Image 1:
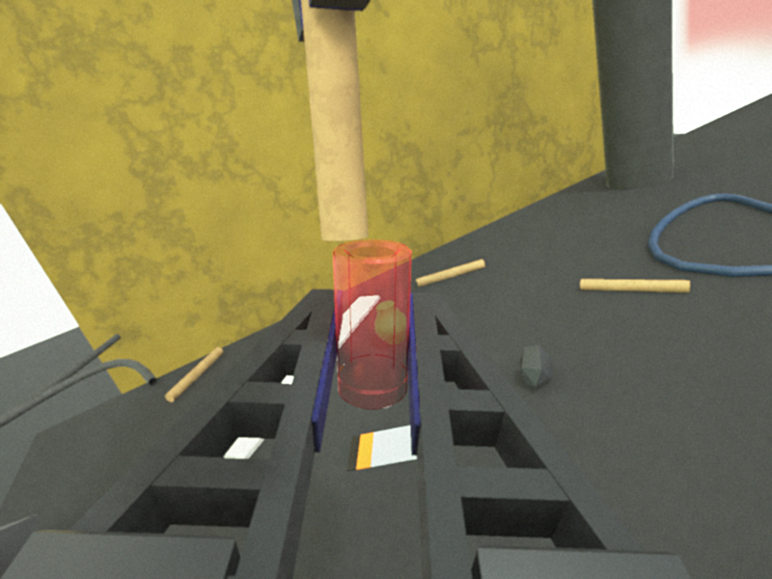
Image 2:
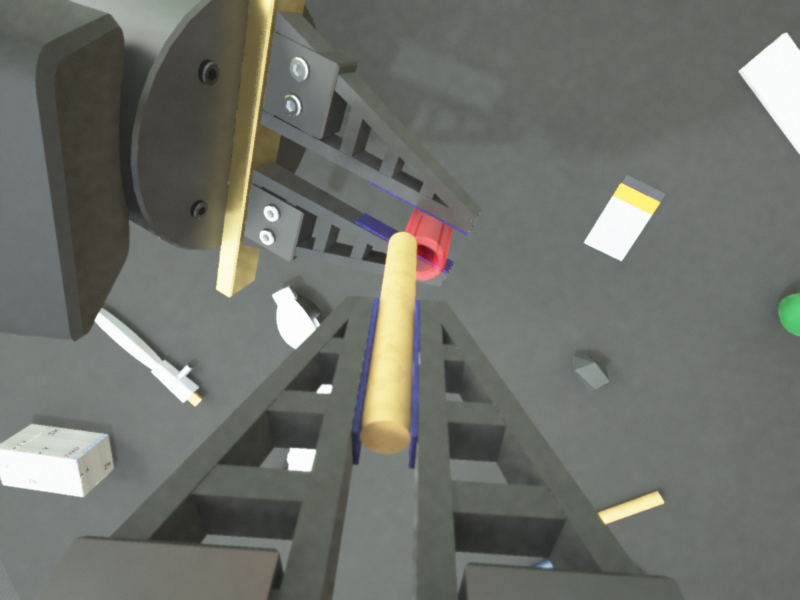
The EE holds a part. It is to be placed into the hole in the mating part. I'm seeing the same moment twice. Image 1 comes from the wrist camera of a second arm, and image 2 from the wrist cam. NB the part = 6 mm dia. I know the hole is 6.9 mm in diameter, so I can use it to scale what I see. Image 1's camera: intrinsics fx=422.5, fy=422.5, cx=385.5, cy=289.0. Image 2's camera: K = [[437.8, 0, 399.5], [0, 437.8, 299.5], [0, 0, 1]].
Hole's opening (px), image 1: (372, 248)
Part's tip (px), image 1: (345, 237)
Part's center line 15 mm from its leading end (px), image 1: (336, 113)
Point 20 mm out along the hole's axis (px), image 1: (371, 94)
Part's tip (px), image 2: (402, 245)
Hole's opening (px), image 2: (420, 259)
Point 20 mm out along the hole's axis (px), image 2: (404, 310)
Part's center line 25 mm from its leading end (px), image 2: (396, 312)
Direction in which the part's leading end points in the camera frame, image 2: [0.05, -0.55, 0.83]
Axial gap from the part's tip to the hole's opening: 2.9 mm
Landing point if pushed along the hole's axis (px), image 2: (405, 239)
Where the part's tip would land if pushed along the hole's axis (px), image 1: (345, 259)

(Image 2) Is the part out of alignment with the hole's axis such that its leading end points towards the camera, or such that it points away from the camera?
Away

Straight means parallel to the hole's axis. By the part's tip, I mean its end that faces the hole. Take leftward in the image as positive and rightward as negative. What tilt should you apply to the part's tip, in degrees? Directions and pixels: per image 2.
-8°

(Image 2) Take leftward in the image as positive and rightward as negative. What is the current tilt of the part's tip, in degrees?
8°

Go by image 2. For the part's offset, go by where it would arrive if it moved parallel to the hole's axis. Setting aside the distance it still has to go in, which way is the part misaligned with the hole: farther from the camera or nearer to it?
Nearer

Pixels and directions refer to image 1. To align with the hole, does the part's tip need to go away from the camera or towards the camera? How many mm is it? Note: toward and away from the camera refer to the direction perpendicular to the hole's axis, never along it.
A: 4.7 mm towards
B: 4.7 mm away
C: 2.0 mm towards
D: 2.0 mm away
B

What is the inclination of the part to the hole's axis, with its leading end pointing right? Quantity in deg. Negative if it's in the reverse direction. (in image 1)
+3

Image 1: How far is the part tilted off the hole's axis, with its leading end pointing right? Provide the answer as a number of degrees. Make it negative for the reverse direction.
+3
